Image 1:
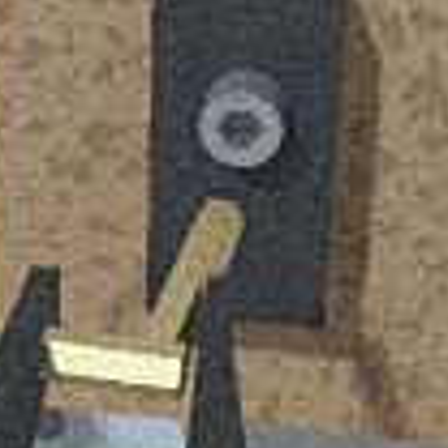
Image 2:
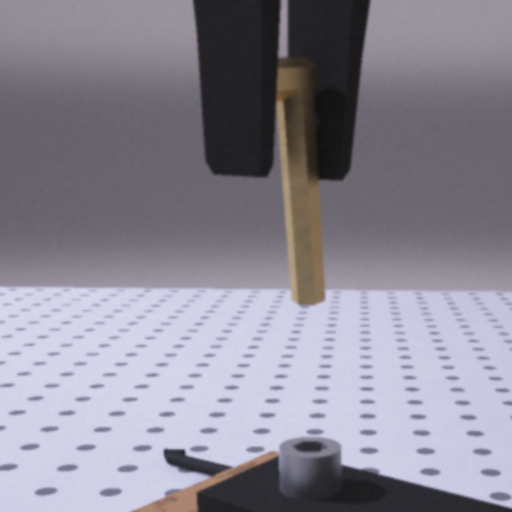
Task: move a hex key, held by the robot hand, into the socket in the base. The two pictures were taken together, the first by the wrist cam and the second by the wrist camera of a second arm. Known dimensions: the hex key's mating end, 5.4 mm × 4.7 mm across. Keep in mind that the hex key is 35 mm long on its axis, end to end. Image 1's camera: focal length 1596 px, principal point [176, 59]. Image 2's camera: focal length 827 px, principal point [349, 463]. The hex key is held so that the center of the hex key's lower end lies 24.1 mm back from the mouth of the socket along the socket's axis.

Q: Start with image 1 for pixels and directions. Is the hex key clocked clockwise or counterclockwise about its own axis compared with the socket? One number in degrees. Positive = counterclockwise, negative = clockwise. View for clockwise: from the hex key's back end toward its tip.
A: 0

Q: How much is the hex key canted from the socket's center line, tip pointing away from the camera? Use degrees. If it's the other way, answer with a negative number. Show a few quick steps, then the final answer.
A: Tip at [221, 217]
30 mm back along its center line: [160, 358]
If it were straight, that would be at [190, 361]
The difference has a component of 4.9 px away from the camera
At about 8.69 px/mm, that's 4.9 / 8.69 = 0.6 mm
Its back end leans asin(0.6 / 30) = 1° that way, so its tip points towards the camera
=> -1

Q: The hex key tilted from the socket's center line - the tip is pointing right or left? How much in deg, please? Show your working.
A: Tip at [221, 217]
30 mm back along its center line: [160, 358]
If it were straight, that would be at [190, 361]
The difference has a component of 30.1 px left
At about 10.37 px/mm, that's 30.1 / 10.37 = 2.9 mm
Its back end leans asin(2.9 / 30) = 6° that way, so its tip points right
=> 6° right
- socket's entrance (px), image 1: [240, 129]
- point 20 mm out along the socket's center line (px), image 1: [225, 200]
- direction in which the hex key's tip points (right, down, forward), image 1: [0.22, -0.37, 0.90]
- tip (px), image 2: [308, 302]
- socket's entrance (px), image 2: [310, 446]
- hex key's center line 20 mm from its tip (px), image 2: [299, 167]
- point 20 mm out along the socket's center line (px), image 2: [309, 328]
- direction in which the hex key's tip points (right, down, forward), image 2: [0.05, 0.90, 0.43]
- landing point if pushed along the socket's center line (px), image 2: [310, 446]
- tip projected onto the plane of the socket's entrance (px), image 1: [240, 129]
